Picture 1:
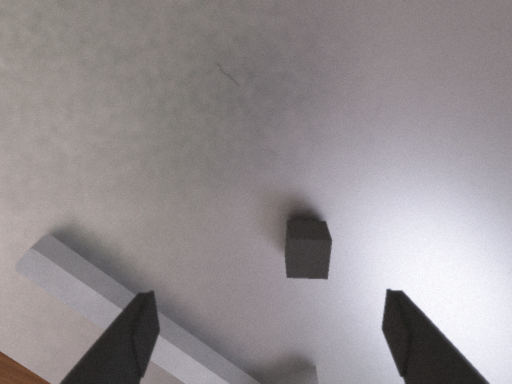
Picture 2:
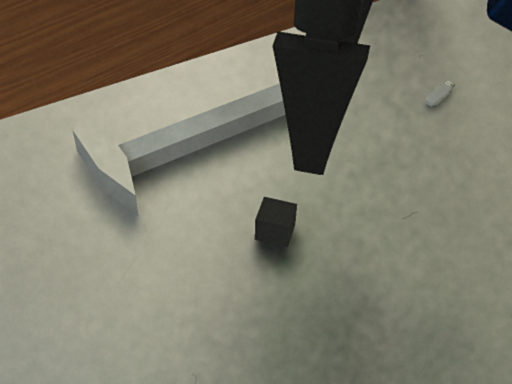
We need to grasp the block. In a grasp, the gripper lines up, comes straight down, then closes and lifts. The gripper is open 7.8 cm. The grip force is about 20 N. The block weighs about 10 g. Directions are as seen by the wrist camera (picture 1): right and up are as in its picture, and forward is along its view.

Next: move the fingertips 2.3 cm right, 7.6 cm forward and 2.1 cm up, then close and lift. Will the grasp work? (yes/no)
yes

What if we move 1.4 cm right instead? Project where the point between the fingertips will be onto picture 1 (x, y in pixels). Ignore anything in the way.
(308, 309)

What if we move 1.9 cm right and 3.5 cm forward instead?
(309, 284)

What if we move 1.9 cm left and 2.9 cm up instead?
(215, 225)

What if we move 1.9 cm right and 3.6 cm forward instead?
(309, 284)
